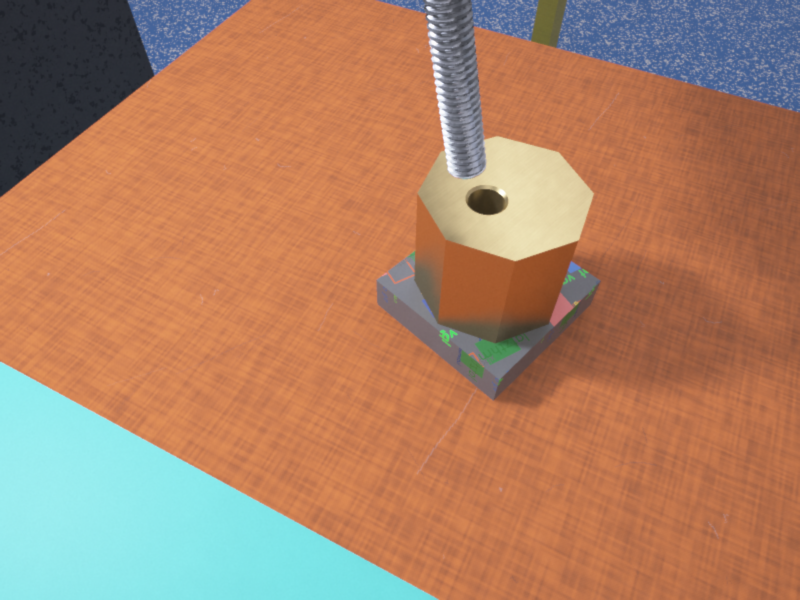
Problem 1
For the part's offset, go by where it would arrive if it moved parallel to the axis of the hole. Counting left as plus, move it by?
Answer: -10.0 mm
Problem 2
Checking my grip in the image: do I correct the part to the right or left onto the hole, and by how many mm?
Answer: Right, 10.0 mm
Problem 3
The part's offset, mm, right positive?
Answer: -10.0 mm
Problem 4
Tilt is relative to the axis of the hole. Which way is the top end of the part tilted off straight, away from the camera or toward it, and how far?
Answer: Away from the camera, 3 degrees
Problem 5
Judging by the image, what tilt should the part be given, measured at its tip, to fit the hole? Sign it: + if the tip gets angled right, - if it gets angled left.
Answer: -11°
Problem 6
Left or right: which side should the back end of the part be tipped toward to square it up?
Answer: Right
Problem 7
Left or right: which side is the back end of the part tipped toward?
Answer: Left
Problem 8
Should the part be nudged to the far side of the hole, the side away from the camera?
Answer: Yes
